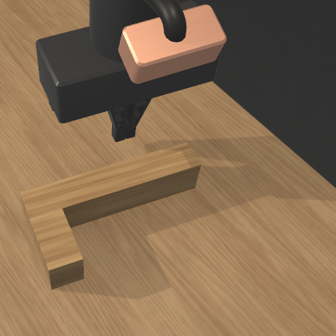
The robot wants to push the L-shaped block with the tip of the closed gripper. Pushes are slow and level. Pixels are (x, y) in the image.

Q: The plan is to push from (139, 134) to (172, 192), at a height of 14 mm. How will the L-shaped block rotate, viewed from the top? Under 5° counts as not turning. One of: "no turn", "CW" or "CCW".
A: CW
